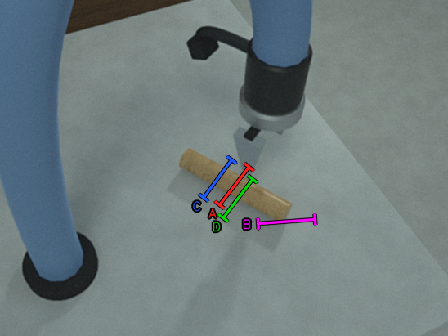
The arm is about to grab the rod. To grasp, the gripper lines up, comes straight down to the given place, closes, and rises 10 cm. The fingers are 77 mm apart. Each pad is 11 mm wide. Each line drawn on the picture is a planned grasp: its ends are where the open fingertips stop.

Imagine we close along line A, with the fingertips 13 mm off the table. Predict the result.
It's held firmly, and lifts cleanly.
